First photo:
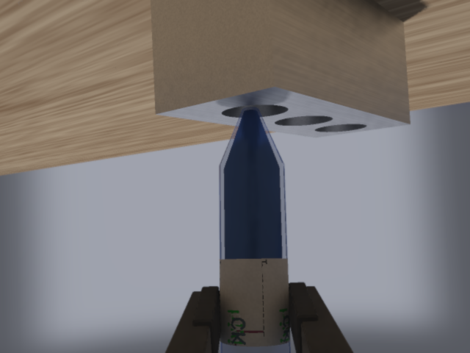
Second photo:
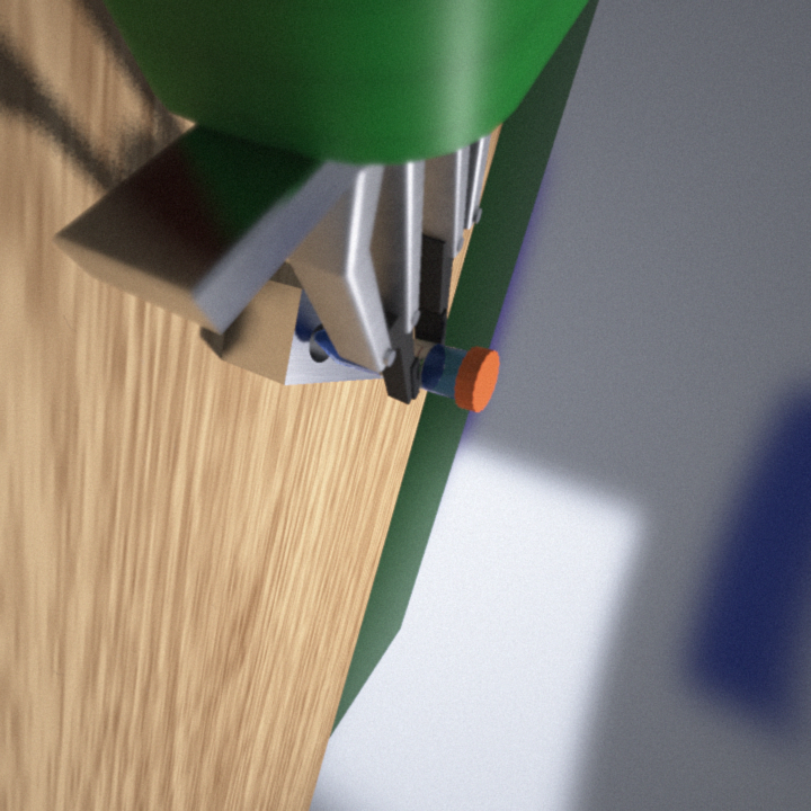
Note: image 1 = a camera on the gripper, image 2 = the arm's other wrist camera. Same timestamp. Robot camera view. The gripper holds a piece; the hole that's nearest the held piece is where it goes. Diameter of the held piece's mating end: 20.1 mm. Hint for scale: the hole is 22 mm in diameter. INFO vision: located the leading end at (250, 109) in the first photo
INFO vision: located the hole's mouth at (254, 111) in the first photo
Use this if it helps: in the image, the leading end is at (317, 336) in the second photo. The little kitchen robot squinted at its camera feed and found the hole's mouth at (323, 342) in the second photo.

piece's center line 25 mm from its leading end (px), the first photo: (252, 188)
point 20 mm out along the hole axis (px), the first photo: (258, 172)
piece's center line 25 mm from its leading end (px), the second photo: (354, 346)
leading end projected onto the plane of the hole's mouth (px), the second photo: (316, 336)
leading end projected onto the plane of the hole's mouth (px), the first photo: (250, 107)
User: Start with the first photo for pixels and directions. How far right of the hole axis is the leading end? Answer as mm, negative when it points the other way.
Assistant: -1.3
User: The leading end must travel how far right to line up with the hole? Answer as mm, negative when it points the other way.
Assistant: 1.3
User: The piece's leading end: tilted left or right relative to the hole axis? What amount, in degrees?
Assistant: 2° right
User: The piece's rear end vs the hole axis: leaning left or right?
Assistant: left
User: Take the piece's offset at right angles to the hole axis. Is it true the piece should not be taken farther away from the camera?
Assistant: No
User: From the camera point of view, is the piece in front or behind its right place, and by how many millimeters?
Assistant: In front, 6.9 mm
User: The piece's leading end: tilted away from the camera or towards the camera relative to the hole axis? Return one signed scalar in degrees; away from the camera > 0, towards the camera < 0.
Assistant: 7
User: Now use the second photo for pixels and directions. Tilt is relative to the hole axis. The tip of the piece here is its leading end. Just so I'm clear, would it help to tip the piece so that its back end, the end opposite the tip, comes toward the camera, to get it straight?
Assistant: No
